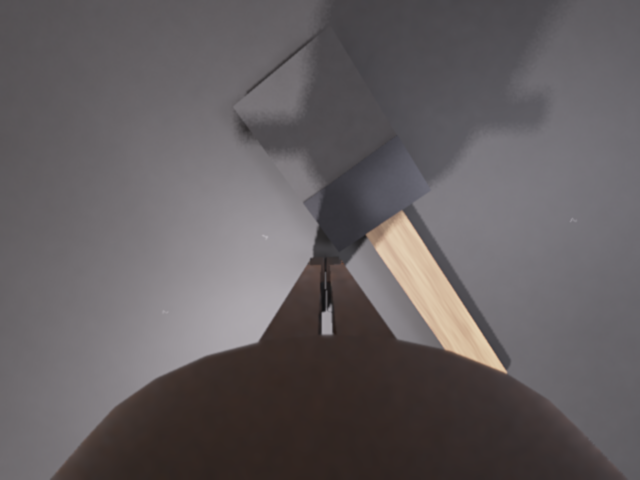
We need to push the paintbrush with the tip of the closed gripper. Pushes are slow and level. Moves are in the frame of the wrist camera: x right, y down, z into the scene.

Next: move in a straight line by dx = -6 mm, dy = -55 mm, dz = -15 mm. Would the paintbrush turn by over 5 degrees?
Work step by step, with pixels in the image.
The push goes from [325, 269] to [311, 141].
In the image, it goes mostly up.
The center of mass is at [383, 224].
The push's line passes left of the center of mass.
Pushing up, left of the center of mass, turns it clockwise.
Answer: Yes.
